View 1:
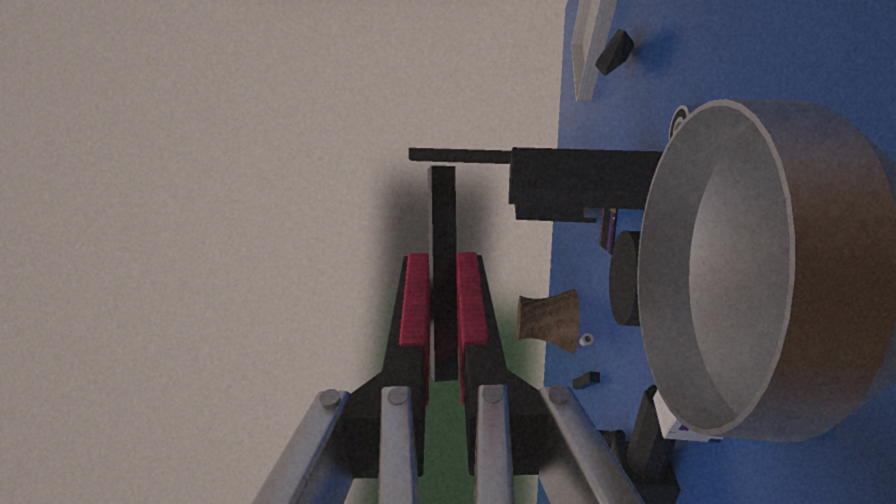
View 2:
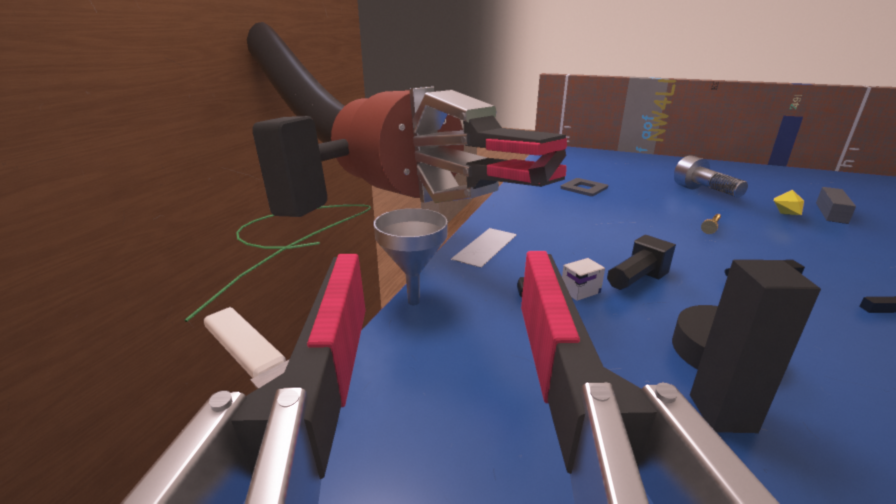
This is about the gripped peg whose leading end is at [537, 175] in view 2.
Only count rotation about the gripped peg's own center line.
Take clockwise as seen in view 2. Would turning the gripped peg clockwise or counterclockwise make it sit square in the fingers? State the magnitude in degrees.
11° clockwise

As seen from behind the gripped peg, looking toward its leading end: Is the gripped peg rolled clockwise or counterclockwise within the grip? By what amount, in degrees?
11° clockwise
